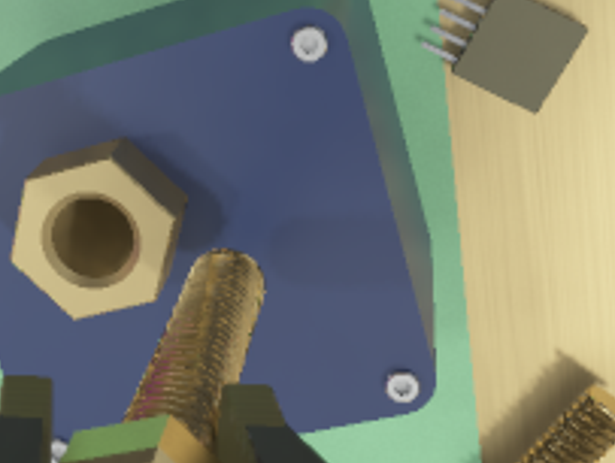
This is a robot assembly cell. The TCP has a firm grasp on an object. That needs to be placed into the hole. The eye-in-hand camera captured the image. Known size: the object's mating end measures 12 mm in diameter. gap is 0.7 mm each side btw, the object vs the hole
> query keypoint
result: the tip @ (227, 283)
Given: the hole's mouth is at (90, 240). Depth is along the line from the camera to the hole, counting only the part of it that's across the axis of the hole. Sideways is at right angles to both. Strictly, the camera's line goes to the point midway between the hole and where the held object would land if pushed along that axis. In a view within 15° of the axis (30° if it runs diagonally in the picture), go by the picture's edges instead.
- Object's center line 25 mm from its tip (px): (203, 347)
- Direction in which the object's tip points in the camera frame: [0.24, -0.36, 0.90]
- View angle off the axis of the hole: 23 degrees
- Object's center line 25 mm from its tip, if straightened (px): (204, 346)
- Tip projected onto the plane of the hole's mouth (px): (229, 279)
